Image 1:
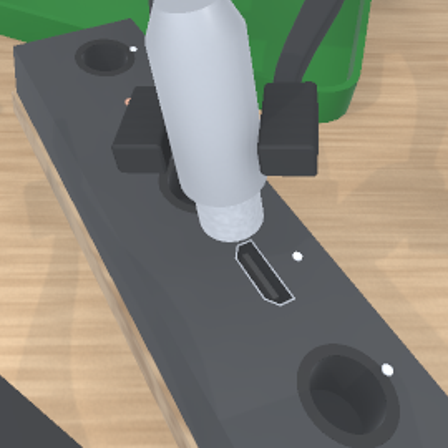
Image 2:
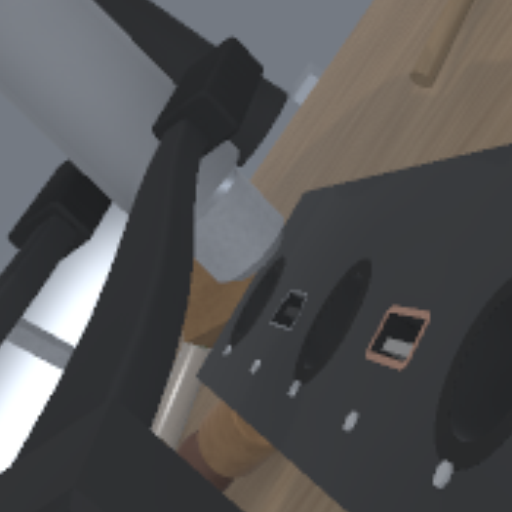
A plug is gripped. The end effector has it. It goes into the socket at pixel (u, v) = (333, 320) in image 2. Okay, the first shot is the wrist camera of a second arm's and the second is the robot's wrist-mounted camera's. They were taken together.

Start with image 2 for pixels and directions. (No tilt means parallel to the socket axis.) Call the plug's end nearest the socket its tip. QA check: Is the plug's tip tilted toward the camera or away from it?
The tip is tilted 11° away from the camera.
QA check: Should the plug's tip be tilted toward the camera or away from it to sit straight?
The tip should be tilted 11° toward the camera.
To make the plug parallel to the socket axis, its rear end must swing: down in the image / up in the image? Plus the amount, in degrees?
down, 13°
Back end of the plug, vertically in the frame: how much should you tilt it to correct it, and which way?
13°, down
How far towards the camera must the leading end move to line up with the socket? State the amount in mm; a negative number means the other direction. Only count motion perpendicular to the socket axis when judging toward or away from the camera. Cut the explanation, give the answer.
19.0
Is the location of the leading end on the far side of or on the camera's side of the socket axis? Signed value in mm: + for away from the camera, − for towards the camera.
19.0
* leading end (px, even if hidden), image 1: (232, 222)
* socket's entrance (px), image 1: (195, 183)
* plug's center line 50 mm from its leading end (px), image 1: (191, 15)
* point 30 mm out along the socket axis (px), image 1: (212, 88)
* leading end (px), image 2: (258, 256)
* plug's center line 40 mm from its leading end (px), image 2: (62, 60)
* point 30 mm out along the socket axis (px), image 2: (133, 202)
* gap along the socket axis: 9.7 mm
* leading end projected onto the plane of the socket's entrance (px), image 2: (313, 288)
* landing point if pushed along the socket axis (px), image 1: (225, 250)
